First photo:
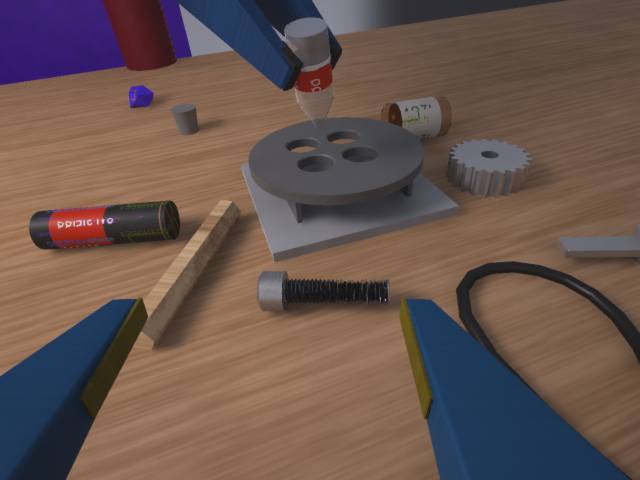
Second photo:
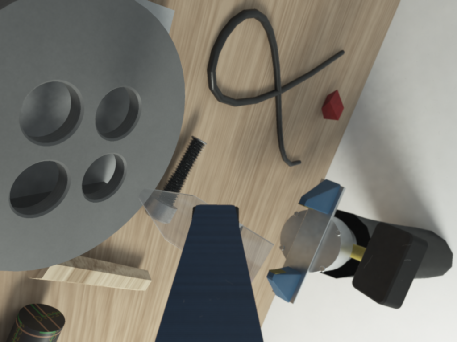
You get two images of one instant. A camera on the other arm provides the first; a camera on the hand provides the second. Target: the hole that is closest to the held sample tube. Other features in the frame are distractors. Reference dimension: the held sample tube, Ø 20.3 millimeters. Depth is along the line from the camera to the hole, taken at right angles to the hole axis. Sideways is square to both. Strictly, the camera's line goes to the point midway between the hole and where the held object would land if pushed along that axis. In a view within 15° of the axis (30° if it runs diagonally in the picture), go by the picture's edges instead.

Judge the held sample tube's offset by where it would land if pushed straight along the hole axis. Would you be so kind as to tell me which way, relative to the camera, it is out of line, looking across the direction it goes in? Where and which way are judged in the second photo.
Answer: Toward the camera
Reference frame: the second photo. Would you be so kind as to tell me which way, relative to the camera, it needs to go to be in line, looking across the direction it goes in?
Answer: Away from the camera
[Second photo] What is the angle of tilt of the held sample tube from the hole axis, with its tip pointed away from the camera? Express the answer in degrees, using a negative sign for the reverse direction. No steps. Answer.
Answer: -14
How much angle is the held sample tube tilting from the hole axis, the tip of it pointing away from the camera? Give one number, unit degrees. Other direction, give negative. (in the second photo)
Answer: -14
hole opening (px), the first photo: [316, 162]
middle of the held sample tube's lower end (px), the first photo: [319, 125]
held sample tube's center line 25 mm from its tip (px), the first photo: [313, 85]
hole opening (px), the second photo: [105, 178]
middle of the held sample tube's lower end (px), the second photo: [142, 193]
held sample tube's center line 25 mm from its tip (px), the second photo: [194, 226]
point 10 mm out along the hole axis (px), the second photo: [121, 188]
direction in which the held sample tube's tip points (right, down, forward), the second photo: [-0.84, -0.50, 0.20]
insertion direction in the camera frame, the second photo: [-0.80, -0.43, 0.43]
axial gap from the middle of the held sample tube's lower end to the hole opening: 22.3 mm
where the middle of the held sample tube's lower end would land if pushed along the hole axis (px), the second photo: [105, 169]
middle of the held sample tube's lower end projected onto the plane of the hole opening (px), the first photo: [321, 160]
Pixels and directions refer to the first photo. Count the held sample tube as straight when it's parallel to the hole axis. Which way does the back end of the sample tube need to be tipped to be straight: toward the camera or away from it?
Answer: The back end needs to be tipped away from the camera.
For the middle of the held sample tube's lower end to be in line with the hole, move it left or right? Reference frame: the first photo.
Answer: left
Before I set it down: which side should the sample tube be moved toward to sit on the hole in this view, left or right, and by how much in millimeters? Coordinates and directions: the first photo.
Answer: Left, 3.6 millimeters
